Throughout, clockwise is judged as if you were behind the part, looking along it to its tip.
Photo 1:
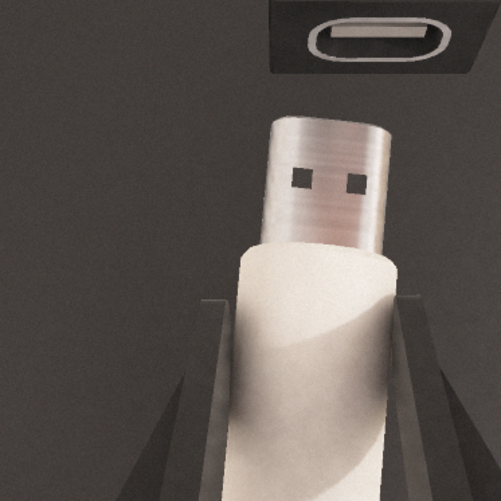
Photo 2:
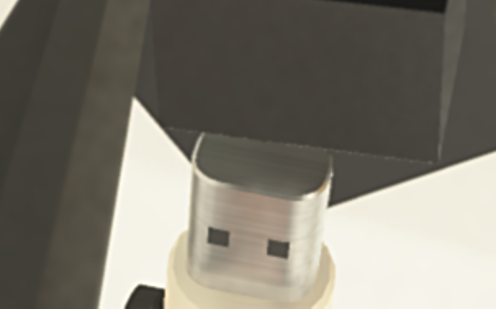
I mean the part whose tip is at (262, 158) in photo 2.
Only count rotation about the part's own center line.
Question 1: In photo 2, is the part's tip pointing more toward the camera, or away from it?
Toward

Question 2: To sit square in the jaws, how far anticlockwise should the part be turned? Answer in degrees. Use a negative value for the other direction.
5
